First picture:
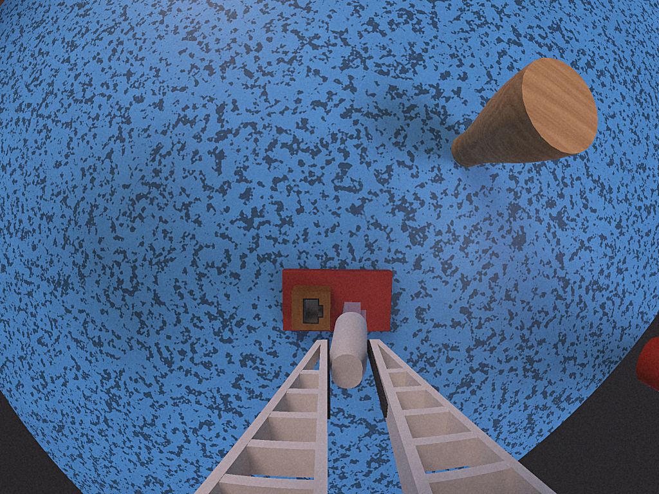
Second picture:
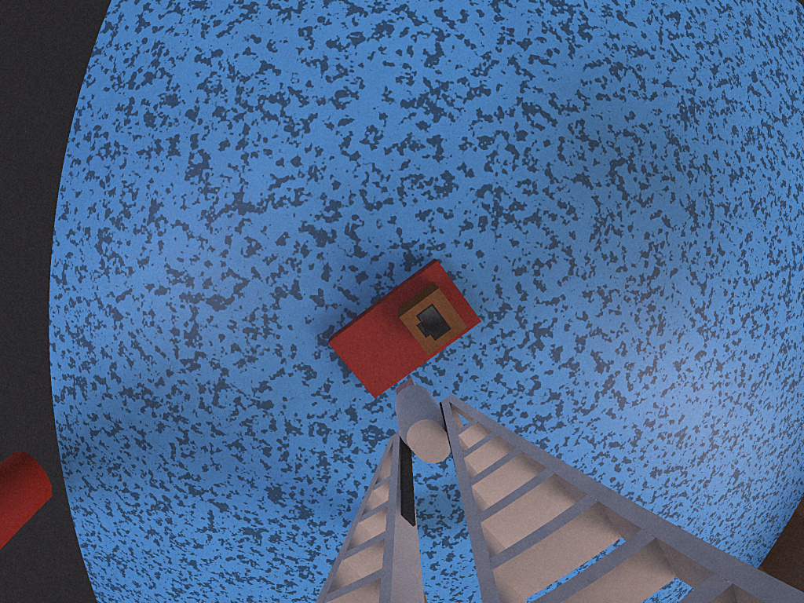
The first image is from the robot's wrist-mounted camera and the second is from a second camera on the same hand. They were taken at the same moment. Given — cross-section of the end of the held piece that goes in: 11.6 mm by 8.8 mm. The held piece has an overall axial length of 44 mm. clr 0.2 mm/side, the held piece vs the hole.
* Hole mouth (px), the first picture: (310, 311)
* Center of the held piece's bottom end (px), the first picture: (352, 315)
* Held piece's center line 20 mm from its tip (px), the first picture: (350, 336)
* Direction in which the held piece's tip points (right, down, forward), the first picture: [0.10, -0.20, 0.97]
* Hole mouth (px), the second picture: (433, 322)
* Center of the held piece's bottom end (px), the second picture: (414, 395)
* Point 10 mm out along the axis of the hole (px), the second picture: (437, 328)
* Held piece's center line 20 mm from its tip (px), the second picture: (419, 412)
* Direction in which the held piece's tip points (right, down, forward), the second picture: [-0.05, -0.04, 1.00]
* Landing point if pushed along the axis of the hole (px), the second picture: (407, 362)
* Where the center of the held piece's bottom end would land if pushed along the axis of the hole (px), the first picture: (347, 297)
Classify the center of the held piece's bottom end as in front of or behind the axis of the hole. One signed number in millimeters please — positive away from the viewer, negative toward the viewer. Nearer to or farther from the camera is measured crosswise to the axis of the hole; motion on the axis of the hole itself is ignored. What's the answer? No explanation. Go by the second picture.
13.1
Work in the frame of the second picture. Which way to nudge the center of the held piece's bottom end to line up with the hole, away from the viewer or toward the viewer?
Toward
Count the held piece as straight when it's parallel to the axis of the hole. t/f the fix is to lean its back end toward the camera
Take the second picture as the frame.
false
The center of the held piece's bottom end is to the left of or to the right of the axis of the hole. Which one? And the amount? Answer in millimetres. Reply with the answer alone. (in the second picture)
Left, 15.0 mm
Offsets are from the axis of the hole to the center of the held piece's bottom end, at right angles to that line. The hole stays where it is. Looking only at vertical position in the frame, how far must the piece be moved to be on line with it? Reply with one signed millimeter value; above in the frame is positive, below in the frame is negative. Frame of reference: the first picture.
-7.1 mm
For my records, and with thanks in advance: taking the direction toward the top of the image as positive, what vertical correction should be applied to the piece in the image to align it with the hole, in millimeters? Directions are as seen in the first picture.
-7.1 mm
